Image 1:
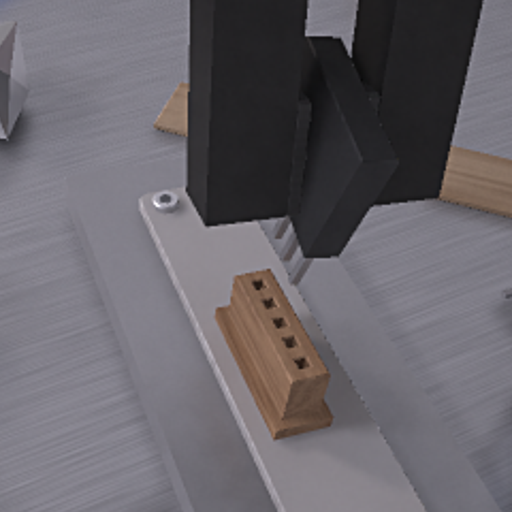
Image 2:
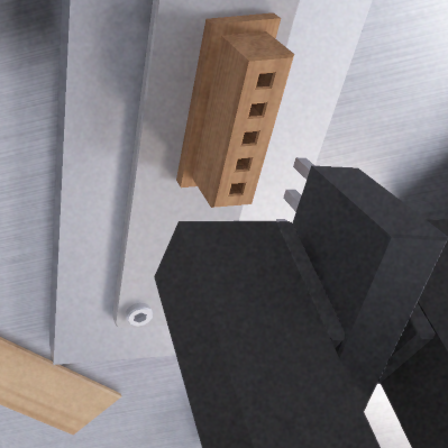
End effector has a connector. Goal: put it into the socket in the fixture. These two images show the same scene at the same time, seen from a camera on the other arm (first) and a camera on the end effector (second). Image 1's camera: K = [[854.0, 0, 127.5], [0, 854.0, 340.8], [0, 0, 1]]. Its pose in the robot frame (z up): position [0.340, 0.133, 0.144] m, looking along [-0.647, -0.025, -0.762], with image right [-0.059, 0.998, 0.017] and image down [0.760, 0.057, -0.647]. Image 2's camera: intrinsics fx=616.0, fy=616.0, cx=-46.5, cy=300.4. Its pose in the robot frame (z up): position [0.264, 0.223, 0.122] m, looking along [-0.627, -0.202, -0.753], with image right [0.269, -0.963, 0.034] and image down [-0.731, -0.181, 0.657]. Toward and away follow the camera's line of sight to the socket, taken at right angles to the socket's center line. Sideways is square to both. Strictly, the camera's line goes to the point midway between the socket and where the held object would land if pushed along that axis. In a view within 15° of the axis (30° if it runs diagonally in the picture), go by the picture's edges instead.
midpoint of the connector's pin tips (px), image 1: (276, 235)
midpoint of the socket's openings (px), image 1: (280, 321)
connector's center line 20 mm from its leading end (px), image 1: (319, 155)
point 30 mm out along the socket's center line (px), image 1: (309, 197)
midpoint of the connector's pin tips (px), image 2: (279, 223)
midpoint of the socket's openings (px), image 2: (250, 138)
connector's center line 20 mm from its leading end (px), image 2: (330, 285)
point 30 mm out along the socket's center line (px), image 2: (337, 239)
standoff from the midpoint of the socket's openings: 15.7 mm
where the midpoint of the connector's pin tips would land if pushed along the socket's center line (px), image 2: (242, 174)
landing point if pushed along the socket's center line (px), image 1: (264, 295)
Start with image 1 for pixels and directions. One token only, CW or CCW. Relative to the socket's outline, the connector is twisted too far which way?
CW
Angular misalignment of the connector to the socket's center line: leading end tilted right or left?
left
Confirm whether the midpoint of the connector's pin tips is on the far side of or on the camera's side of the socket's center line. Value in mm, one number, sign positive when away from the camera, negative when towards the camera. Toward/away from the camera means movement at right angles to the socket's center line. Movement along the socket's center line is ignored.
5.9
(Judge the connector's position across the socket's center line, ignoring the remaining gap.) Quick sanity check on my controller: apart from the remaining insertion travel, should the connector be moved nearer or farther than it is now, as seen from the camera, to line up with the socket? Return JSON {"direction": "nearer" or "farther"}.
{"direction": "nearer"}
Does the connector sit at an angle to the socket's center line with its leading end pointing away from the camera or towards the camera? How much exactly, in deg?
away, 5°
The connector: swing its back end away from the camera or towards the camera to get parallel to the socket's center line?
away
